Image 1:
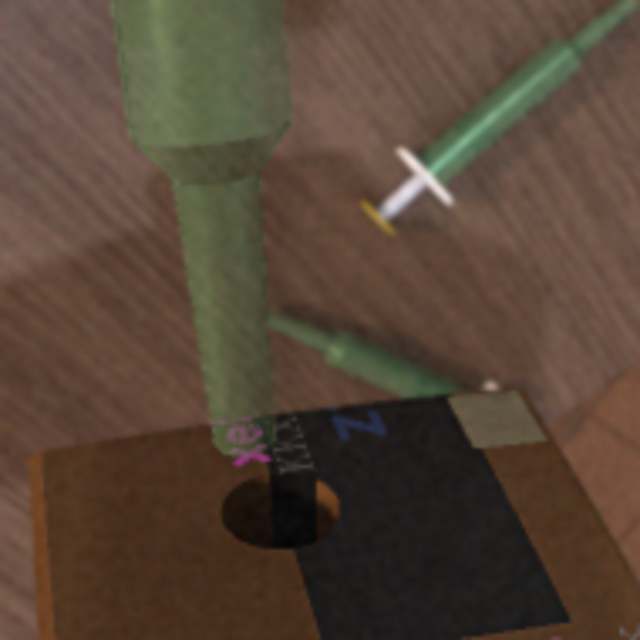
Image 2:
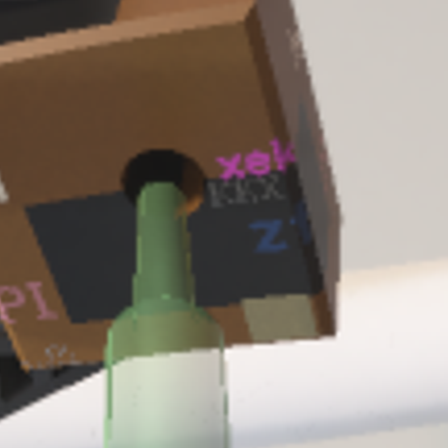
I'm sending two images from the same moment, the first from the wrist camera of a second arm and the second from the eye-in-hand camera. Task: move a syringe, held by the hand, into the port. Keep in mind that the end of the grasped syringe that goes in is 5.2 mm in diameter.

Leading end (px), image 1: (245, 440)
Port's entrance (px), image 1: (280, 509)
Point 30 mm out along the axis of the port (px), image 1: (268, 102)
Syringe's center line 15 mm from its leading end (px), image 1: (222, 232)
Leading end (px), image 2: (162, 200)
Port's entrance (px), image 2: (164, 184)
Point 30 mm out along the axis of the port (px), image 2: (122, 394)
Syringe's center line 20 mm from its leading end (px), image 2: (165, 330)
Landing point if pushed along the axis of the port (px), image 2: (168, 165)
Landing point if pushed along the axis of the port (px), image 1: (249, 505)
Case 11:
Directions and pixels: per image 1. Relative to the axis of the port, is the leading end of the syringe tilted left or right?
Right
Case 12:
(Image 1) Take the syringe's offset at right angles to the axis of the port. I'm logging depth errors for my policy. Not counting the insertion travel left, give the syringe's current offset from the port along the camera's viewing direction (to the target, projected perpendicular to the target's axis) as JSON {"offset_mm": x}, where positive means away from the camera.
{"offset_mm": 0.6}
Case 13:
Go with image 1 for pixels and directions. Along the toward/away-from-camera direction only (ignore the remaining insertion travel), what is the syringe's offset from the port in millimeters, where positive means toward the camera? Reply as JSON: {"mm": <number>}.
{"mm": -0.6}
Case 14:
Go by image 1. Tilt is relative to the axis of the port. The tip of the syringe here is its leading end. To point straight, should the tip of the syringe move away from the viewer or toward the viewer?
away
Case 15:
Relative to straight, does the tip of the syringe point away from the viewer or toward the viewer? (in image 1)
toward
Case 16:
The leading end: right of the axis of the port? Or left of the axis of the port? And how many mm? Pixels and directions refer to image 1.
Left, 2.2 mm
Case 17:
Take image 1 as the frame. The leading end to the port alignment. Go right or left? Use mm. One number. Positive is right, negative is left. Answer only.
2.2
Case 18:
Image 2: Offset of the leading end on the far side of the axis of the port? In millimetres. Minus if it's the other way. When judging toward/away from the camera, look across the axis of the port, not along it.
-2.3
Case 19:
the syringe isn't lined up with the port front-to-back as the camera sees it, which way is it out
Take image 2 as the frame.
forward, toward the camera
